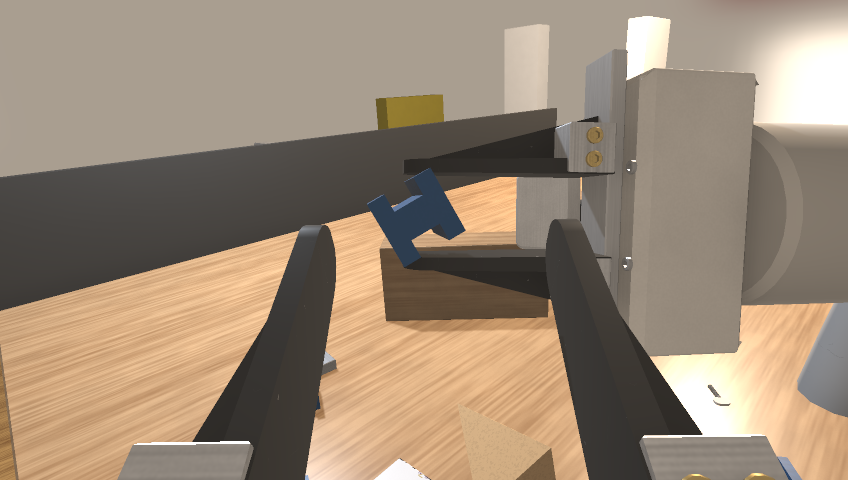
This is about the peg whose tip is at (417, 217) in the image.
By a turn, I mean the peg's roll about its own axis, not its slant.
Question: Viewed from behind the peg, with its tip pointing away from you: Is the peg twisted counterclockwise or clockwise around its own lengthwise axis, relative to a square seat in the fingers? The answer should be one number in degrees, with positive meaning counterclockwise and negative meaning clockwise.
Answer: -30
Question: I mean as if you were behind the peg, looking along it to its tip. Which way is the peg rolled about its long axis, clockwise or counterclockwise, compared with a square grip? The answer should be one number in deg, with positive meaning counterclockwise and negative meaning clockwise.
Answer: -30
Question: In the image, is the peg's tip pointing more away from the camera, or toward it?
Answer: Toward
